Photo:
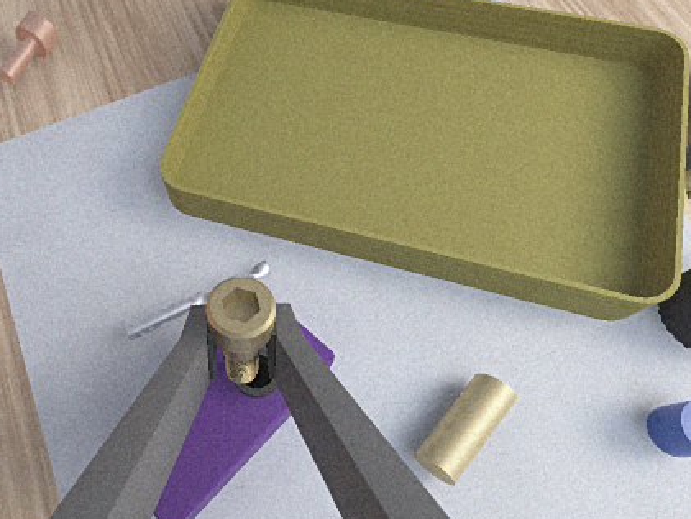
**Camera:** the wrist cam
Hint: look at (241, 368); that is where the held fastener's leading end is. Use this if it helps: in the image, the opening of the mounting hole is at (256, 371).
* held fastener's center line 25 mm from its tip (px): (241, 342)
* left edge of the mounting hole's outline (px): (239, 371)
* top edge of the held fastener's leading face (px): (241, 354)
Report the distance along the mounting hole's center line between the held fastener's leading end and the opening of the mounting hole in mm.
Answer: Hard to tell when looking along the axis: about 0 to 12 mm. A look from the side would help.
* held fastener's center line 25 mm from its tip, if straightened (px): (237, 349)
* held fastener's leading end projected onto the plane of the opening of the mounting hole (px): (242, 371)
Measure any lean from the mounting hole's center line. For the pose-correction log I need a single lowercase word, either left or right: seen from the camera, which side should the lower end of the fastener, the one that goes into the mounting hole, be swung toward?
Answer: right
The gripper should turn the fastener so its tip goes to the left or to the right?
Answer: So the tip goes to the right.
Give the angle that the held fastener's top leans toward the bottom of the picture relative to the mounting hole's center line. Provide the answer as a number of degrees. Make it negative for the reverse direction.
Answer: -6
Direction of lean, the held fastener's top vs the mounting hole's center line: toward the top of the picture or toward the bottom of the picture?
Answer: up
